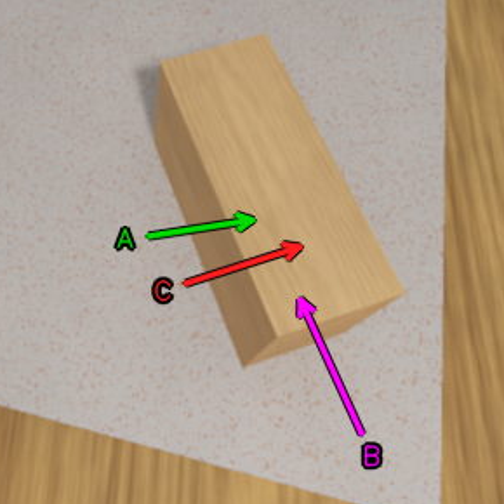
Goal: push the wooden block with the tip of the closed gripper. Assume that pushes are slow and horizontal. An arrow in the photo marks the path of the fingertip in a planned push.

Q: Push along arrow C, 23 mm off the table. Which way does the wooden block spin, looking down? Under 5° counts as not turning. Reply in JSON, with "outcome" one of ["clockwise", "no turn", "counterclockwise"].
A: {"outcome": "counterclockwise"}
